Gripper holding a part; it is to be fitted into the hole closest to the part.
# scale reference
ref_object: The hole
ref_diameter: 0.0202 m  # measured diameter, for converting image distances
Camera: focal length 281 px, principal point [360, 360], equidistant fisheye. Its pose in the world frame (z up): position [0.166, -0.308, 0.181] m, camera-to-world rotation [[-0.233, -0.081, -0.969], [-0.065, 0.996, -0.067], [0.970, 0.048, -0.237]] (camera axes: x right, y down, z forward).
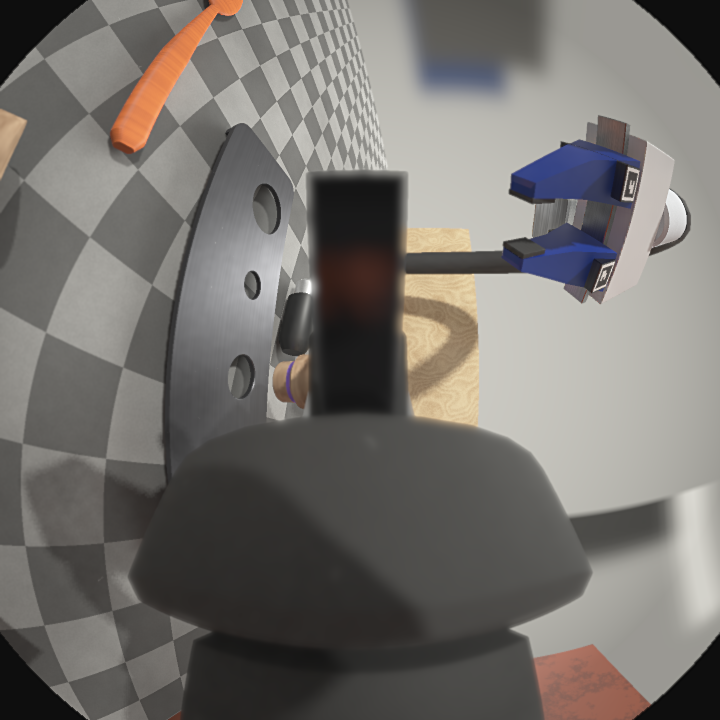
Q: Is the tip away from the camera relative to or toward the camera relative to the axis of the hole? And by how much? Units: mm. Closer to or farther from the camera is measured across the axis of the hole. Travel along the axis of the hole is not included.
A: 3.4 mm away
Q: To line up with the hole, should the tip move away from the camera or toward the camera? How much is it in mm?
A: 3.4 mm toward
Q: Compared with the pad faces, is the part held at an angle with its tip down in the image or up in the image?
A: down
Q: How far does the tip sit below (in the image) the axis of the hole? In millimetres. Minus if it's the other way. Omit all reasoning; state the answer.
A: 0.4
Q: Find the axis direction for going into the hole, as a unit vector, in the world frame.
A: [0.00, 0.00, -1.00]
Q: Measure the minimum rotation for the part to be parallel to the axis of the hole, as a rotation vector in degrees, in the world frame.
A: [-5, -1, 0]
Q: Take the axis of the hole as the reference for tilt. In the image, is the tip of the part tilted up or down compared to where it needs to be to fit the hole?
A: down
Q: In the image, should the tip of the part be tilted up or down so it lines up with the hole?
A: up
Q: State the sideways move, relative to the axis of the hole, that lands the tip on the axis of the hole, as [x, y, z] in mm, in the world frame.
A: [3.4, -0.6, 0.0]
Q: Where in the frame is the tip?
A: [282, 382]
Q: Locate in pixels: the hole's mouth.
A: [242, 377]
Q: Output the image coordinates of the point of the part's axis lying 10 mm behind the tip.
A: [303, 381]
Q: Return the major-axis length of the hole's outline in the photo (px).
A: 44
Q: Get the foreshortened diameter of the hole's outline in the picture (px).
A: 26
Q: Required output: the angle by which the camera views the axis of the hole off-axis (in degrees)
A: 53
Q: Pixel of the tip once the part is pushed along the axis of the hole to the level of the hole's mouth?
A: [246, 378]
